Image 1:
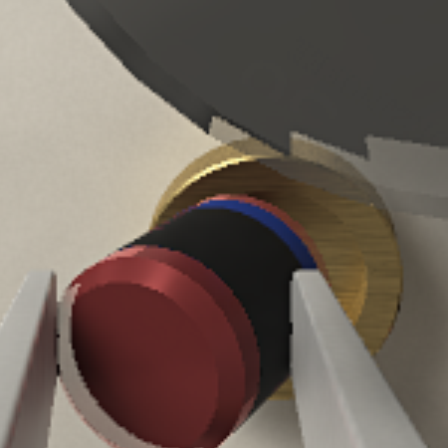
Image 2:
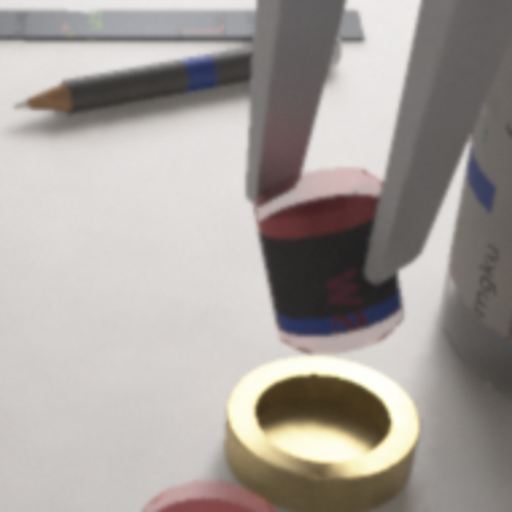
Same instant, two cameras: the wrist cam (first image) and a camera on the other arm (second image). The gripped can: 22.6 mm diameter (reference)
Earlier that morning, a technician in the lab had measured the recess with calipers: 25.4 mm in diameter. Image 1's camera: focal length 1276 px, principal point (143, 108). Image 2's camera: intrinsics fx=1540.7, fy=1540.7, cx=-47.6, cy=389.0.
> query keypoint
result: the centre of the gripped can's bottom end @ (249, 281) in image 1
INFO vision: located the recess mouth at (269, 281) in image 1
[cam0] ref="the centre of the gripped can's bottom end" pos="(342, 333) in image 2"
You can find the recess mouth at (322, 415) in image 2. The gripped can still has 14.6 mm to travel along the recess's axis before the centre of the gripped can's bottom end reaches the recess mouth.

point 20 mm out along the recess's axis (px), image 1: (266, 345)
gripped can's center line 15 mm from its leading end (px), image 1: (194, 323)
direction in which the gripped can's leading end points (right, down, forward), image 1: [0.48, -0.20, 0.86]
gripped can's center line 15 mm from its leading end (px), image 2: (328, 256)
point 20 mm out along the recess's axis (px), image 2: (334, 328)
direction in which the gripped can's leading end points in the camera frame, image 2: [0.26, 0.90, 0.34]
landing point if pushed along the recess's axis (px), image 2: (333, 395)
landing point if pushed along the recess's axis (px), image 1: (253, 239)
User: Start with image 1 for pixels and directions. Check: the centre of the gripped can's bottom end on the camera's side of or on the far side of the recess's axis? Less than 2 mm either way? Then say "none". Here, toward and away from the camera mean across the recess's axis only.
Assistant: camera's side
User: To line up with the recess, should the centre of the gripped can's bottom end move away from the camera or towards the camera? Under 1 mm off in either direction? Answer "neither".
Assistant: away
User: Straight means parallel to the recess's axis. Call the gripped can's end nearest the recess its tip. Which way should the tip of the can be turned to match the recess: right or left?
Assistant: Left
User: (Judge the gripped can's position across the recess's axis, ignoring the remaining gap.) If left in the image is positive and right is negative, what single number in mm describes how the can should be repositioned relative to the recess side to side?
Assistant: -2.6 mm
